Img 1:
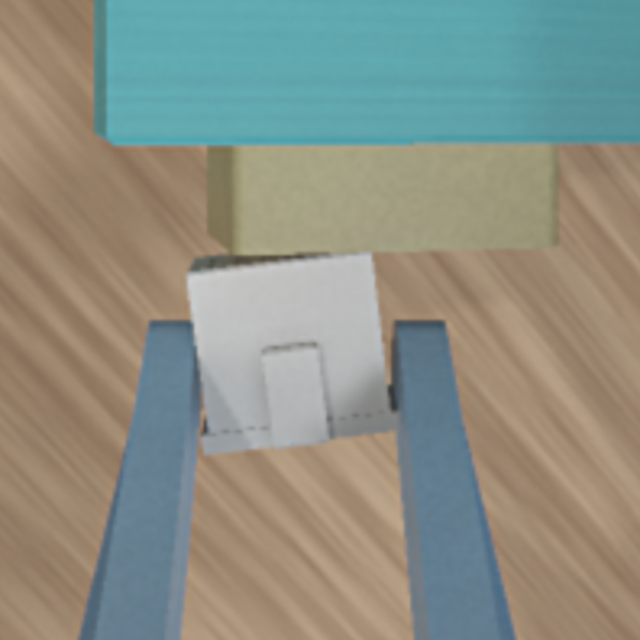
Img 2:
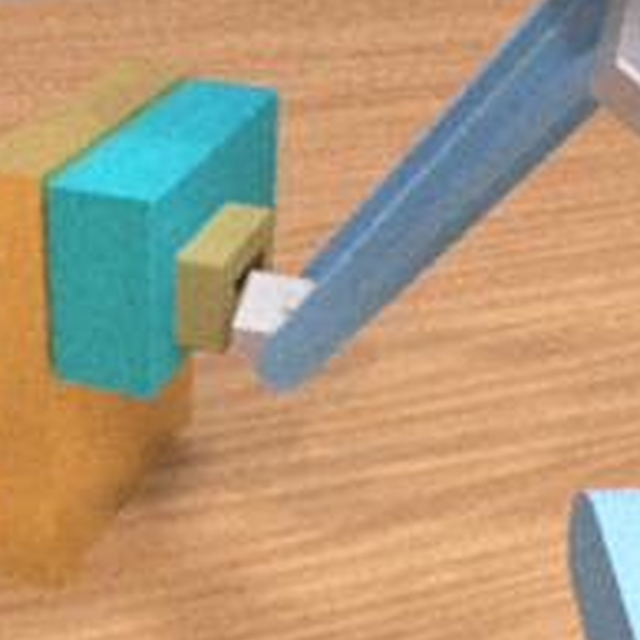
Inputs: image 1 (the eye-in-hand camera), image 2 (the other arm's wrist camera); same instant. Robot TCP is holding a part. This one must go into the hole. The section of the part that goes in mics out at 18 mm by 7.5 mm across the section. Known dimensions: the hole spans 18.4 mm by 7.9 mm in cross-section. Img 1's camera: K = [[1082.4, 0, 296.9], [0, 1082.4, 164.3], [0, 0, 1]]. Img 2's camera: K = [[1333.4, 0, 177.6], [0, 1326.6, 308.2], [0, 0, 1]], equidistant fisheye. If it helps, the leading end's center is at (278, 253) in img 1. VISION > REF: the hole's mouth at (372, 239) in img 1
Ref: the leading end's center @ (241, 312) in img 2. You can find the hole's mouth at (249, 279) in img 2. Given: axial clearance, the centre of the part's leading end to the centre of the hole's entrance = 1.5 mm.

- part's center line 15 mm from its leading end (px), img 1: (297, 397)
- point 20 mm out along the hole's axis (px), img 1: (371, 440)
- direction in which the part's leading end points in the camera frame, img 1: [-0.13, -0.98, -0.12]
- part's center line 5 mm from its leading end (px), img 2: (266, 316)
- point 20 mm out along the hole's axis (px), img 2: (343, 296)
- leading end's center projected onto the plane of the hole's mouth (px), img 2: (234, 311)
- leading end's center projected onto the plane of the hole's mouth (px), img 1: (278, 238)

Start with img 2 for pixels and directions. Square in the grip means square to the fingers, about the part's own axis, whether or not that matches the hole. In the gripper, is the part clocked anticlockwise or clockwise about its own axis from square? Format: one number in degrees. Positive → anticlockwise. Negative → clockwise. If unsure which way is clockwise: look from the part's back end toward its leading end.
-0.3

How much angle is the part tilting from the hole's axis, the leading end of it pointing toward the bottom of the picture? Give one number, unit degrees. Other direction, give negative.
+0.9

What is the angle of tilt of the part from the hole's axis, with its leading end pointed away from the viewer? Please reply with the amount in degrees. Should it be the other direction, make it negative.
-8.6

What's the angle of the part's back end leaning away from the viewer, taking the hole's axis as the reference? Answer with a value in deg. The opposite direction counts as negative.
+8.6

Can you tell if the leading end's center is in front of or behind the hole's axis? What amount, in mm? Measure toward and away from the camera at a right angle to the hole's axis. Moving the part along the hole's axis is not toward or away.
in front, 6.4 mm

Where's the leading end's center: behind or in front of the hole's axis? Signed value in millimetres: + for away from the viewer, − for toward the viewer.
-6.4

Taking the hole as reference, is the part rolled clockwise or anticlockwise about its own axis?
anticlockwise

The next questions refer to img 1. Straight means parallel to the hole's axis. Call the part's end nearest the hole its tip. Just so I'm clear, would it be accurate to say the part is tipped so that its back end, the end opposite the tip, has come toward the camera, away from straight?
No

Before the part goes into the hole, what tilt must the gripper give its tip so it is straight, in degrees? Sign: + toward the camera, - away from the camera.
-4.9°
